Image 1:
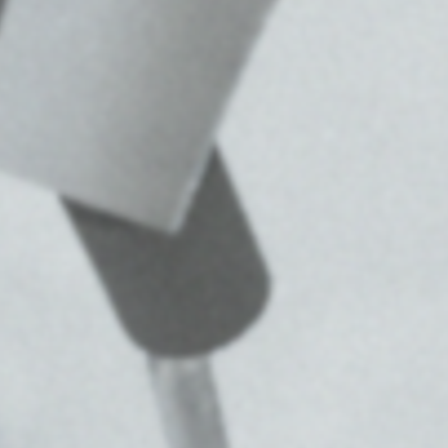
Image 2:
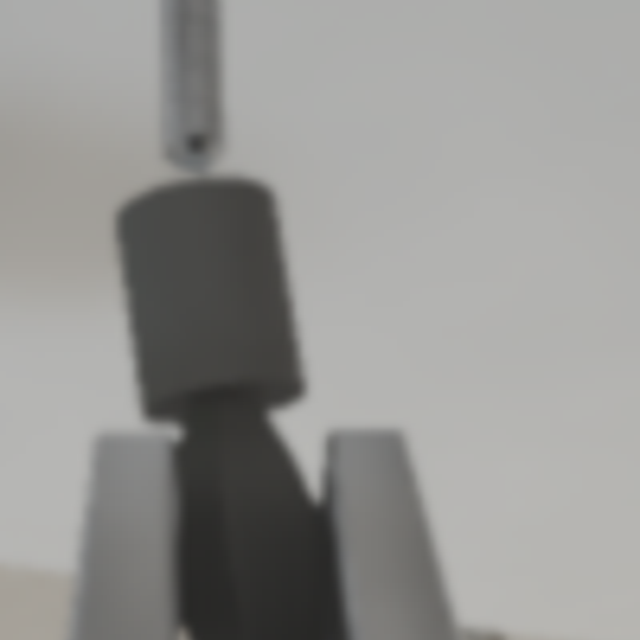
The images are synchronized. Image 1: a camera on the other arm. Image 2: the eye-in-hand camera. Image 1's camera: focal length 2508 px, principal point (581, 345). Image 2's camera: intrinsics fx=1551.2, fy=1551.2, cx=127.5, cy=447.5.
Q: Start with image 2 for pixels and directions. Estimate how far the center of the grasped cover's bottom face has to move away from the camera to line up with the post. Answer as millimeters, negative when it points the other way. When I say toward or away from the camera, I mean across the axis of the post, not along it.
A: 4
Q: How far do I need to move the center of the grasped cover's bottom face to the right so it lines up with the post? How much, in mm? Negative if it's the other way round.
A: 0
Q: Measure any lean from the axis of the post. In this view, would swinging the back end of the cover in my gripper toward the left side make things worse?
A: No
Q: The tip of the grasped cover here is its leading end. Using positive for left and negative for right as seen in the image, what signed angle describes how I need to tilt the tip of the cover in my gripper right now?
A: -7°
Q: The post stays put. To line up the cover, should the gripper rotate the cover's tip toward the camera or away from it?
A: Rotate the tip 6° away from the camera.
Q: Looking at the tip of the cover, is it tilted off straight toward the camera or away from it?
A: Toward
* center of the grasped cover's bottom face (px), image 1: (196, 299)
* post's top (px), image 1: (175, 348)
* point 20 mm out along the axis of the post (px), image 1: (142, 211)
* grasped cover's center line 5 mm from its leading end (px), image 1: (183, 269)
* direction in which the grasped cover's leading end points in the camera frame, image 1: [0.17, 0.62, 0.76]
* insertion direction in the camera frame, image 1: [0.06, 0.72, 0.70]
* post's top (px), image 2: (194, 163)
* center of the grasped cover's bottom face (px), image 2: (194, 207)
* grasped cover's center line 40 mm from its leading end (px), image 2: (251, 586)
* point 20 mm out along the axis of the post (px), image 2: (198, 334)
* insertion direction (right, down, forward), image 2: [-0.01, -0.95, 0.32]
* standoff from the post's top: 7 mm
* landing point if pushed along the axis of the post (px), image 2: (193, 146)
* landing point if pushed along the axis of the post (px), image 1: (207, 347)
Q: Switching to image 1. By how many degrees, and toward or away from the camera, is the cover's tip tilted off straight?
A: 5 degrees, away from the camera.
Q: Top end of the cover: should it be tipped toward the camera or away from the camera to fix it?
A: away
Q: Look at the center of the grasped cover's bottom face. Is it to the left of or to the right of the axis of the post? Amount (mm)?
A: right, 3 mm
